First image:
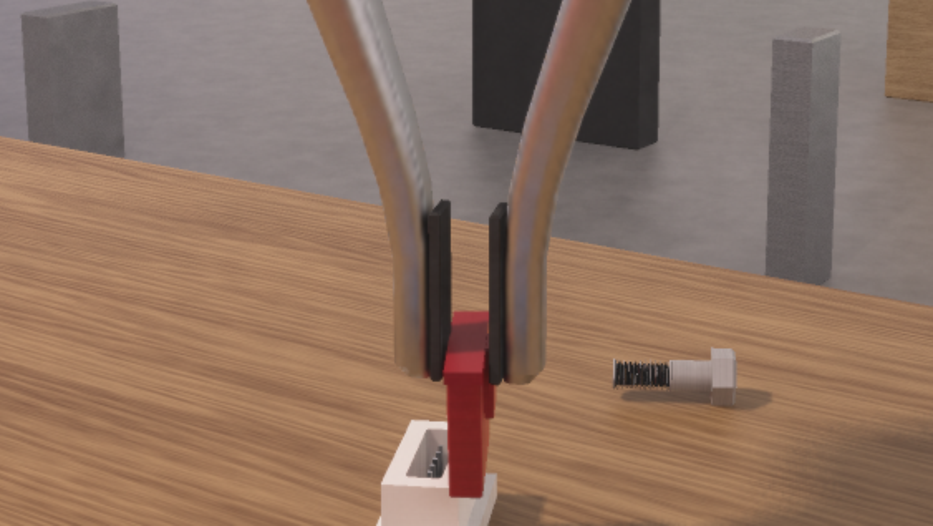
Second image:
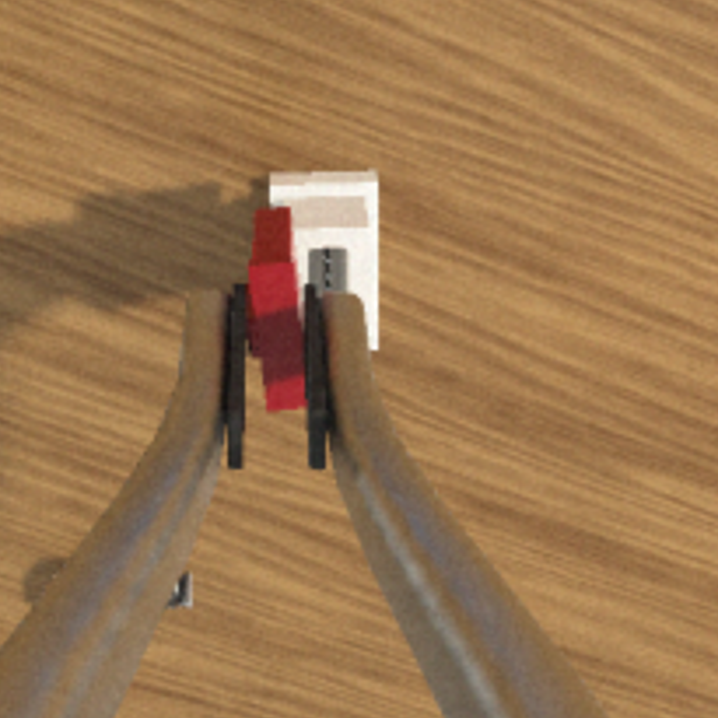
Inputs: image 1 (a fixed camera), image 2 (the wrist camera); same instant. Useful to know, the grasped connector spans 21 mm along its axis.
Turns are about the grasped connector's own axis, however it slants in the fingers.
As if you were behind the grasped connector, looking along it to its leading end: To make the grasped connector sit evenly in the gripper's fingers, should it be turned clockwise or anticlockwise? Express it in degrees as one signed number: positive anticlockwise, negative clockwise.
-7
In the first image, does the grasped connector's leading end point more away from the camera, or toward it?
Away
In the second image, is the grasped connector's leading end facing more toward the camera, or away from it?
Away
